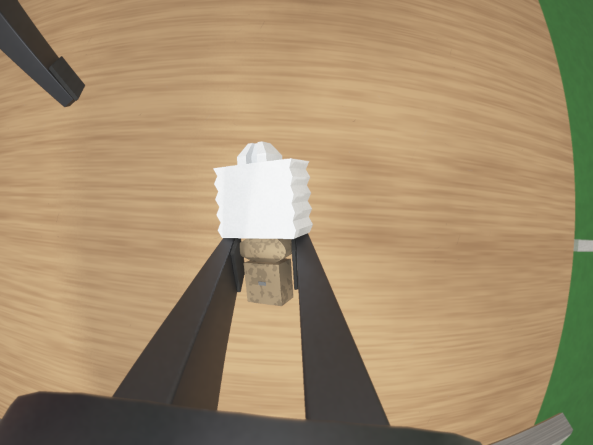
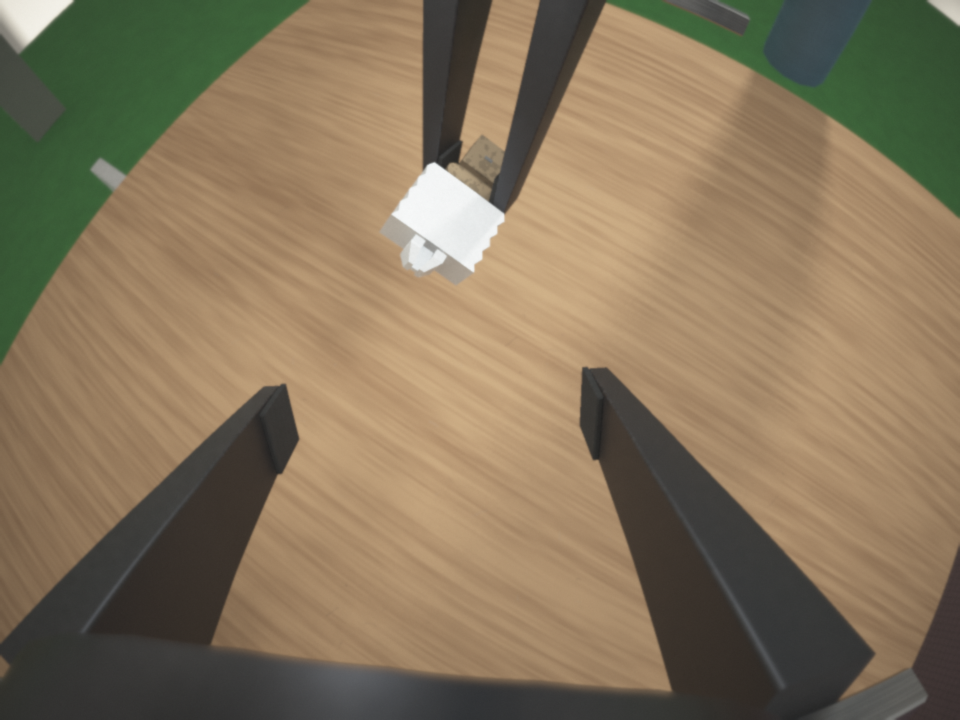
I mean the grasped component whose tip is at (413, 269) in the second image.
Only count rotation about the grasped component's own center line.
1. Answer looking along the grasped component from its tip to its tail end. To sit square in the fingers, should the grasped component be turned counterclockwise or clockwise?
Counterclockwise
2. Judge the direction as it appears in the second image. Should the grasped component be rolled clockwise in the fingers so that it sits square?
No
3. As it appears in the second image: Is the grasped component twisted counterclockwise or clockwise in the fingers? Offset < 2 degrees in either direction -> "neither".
Clockwise
